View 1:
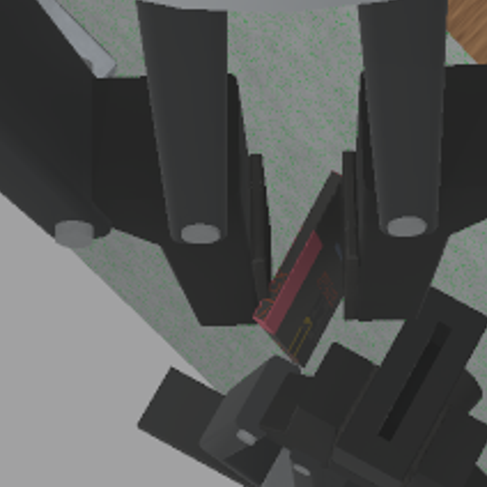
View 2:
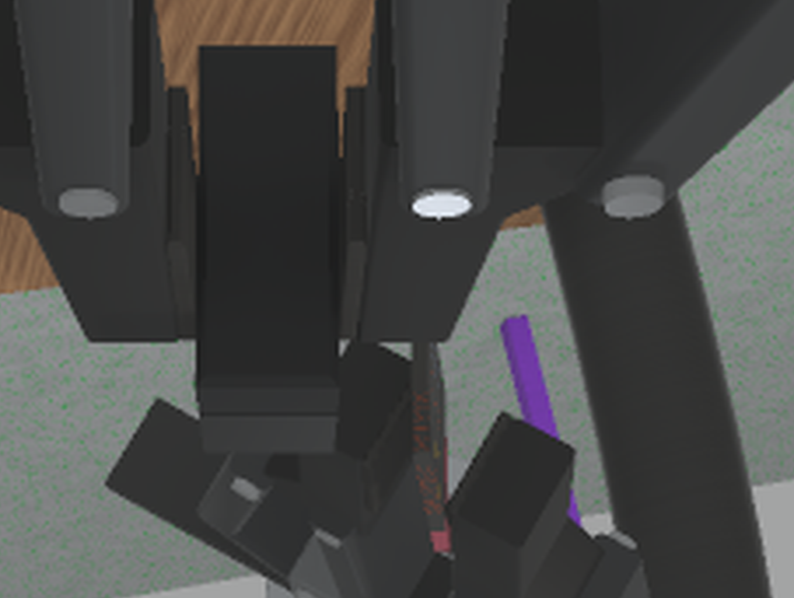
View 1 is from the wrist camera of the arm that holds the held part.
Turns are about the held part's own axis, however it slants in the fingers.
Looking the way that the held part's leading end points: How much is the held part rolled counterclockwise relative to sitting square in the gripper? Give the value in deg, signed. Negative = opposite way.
-31
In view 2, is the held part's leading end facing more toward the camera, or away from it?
toward
